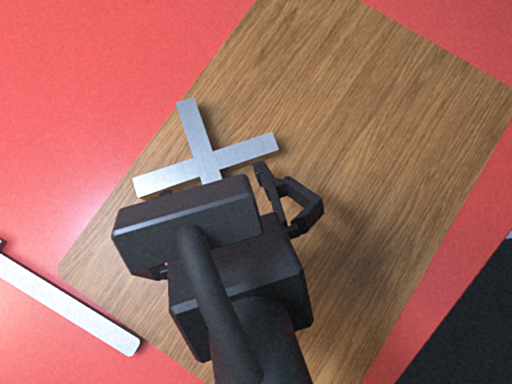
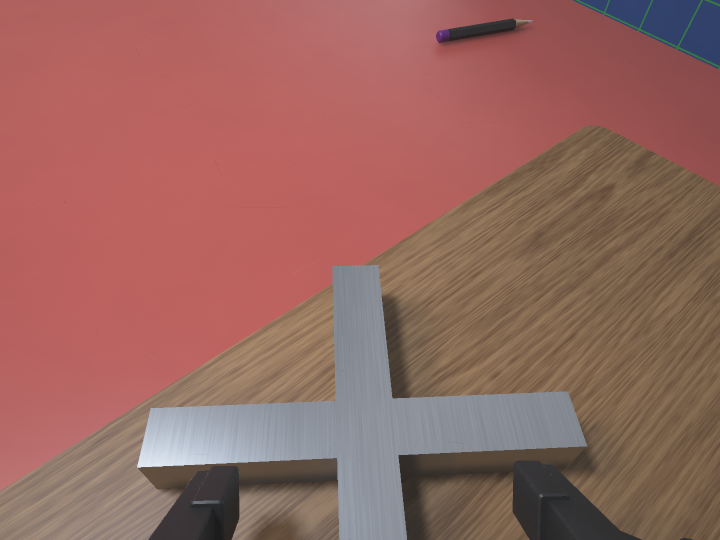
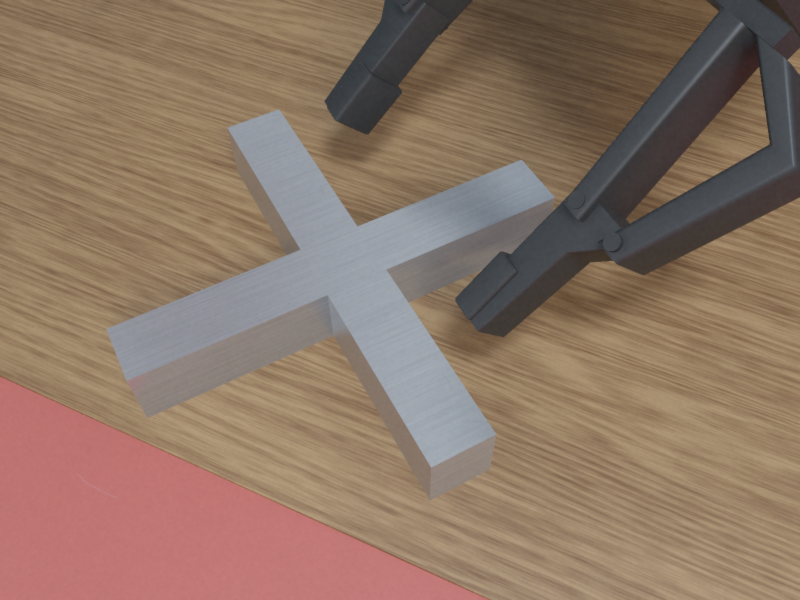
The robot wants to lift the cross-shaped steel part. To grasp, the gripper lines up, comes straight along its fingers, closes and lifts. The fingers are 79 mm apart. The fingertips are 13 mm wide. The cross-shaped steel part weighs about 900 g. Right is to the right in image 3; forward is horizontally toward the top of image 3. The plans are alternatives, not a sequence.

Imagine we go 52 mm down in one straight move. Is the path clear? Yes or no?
No

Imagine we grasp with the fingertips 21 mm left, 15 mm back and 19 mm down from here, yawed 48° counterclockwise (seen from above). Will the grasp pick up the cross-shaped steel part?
Yes

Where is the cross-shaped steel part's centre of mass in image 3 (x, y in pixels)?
(345, 281)

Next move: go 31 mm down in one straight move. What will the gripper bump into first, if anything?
The table
